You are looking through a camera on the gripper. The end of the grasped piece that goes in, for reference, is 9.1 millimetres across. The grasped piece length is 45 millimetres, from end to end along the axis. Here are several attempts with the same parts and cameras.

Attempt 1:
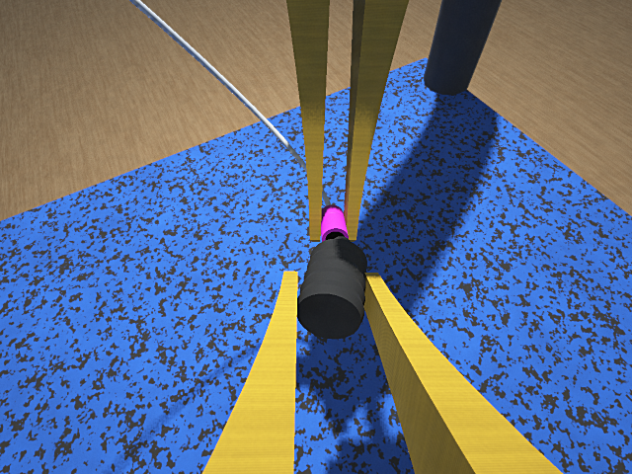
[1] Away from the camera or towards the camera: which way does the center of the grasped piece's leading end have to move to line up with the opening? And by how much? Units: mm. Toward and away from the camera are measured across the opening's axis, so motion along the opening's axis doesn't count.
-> 0.6 mm towards

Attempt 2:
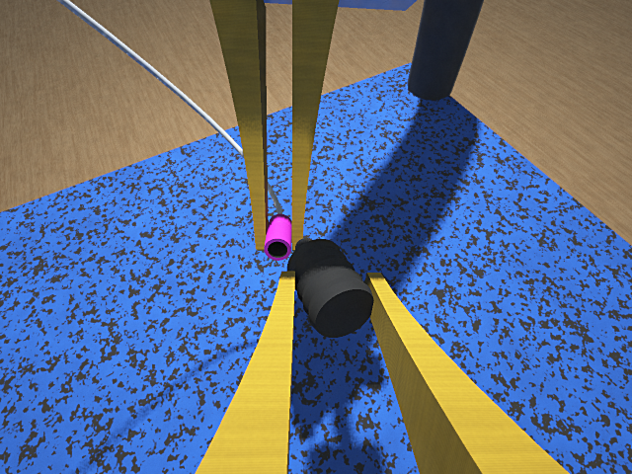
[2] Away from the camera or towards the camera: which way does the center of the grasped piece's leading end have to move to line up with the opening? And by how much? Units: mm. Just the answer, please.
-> 5.0 mm away

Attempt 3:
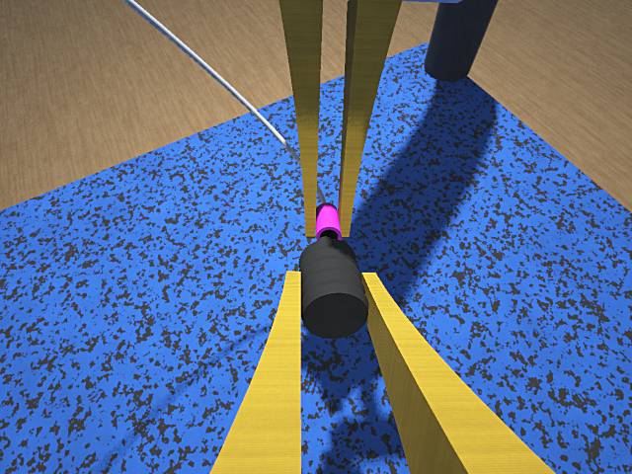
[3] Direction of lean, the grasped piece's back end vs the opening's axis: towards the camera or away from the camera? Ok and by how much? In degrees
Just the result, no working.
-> 3° towards
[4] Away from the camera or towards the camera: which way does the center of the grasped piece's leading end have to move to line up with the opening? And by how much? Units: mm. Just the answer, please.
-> 4.6 mm away

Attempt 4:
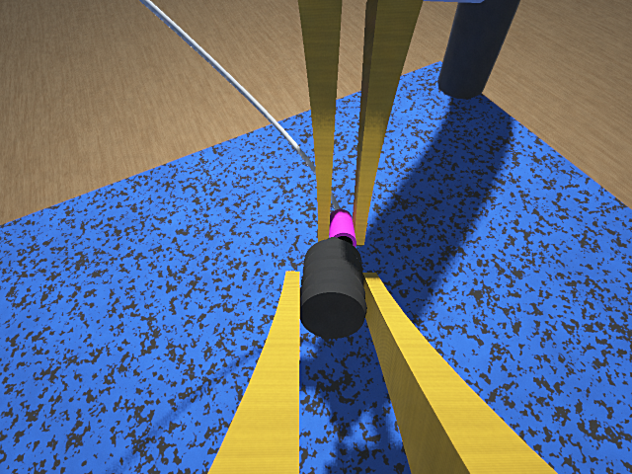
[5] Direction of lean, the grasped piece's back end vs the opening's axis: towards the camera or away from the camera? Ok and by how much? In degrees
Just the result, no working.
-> 1° towards
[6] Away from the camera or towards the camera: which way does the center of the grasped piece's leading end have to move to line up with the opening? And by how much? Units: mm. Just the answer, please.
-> 1.8 mm away

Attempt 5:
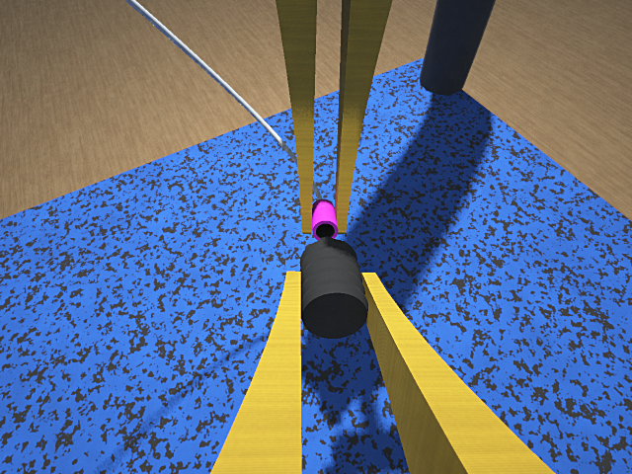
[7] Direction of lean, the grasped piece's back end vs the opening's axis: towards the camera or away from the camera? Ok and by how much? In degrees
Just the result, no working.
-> 0°
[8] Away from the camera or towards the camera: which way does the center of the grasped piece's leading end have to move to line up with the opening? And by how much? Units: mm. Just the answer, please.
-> 0.0 mm

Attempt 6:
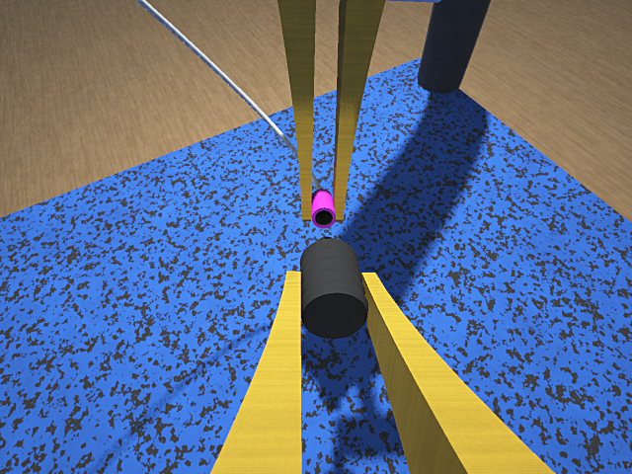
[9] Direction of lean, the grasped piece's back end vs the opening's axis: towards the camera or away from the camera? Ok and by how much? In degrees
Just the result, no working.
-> 0°
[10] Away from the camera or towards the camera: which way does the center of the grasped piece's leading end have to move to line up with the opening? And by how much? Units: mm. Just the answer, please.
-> 0.1 mm away

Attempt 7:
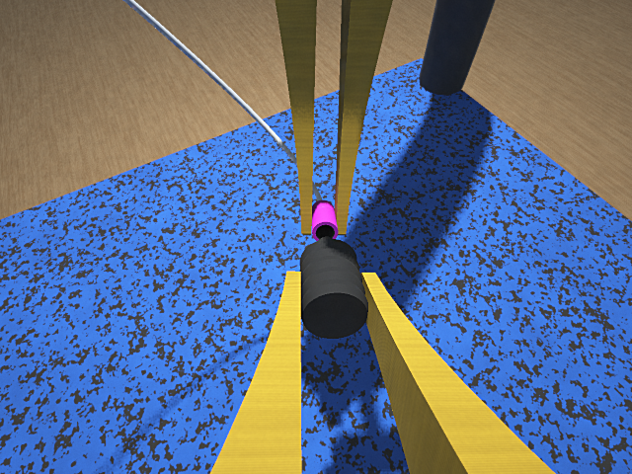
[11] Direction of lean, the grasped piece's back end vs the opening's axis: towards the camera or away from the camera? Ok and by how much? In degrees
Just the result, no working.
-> 0°
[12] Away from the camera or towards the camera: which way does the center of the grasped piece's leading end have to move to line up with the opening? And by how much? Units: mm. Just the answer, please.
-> 0.0 mm

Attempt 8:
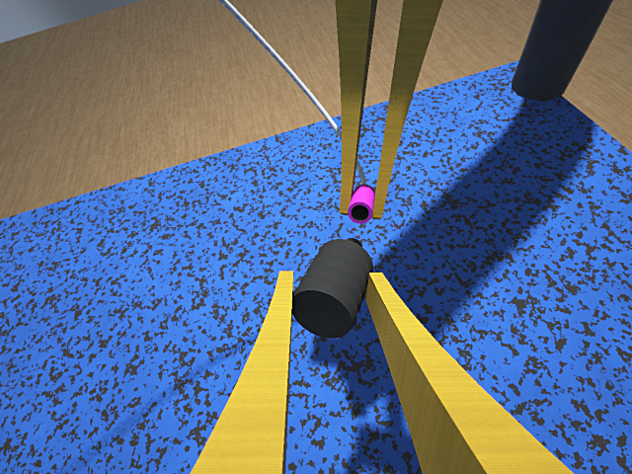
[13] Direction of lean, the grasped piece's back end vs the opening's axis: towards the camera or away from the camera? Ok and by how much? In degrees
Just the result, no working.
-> 2° away
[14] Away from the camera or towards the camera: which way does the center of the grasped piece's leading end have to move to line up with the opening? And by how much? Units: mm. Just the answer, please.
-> 4.0 mm towards
